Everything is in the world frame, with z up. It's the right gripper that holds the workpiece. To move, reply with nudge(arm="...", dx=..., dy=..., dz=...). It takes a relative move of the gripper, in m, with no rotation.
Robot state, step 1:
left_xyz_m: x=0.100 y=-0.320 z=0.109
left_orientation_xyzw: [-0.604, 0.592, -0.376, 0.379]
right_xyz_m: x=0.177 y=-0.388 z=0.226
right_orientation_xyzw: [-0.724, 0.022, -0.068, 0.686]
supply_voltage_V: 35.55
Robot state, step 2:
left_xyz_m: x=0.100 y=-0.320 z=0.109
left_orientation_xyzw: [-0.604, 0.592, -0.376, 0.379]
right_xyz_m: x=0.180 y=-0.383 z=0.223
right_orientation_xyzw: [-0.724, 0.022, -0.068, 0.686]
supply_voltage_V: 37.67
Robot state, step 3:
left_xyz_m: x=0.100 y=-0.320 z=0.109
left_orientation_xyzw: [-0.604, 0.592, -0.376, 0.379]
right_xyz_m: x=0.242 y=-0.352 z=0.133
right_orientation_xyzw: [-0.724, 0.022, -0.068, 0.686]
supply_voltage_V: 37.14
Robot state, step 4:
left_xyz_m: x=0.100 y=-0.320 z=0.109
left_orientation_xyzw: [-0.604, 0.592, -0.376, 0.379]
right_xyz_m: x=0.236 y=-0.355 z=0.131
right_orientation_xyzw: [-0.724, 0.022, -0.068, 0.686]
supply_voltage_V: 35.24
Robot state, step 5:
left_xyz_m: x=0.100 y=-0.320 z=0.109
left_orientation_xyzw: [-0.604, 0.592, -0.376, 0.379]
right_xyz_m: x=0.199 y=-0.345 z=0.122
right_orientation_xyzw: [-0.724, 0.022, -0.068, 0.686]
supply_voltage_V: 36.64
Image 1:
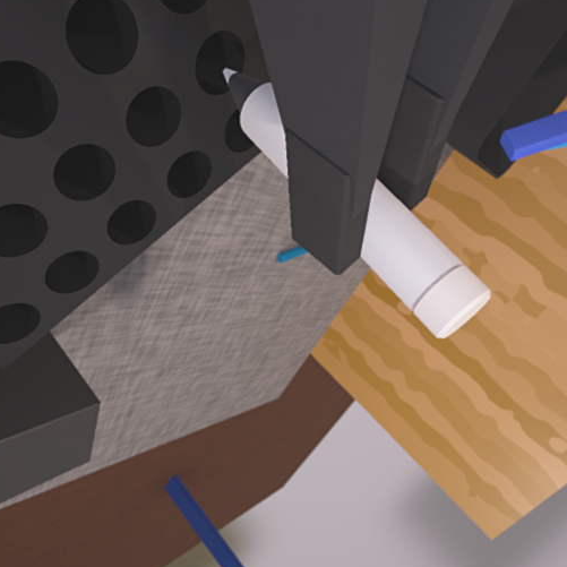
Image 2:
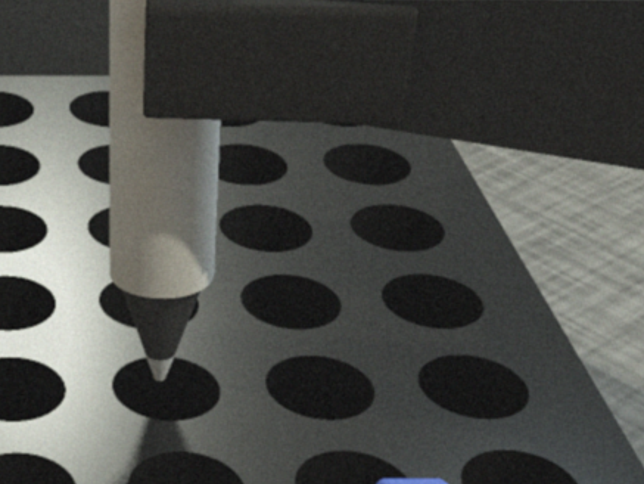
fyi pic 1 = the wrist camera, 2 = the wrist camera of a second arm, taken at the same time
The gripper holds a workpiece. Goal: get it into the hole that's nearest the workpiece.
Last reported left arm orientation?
[-0.604, 0.592, -0.376, 0.379]

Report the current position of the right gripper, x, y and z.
x=0.199 y=-0.345 z=0.122

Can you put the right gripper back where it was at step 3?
nudge(arm="right", dx=0.043, dy=-0.007, dz=0.011)

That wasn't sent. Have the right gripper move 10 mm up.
nudge(arm="right", dx=0.000, dy=0.000, dz=0.010)

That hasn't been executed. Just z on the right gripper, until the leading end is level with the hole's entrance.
nudge(arm="right", dx=0.000, dy=0.000, dz=-0.002)
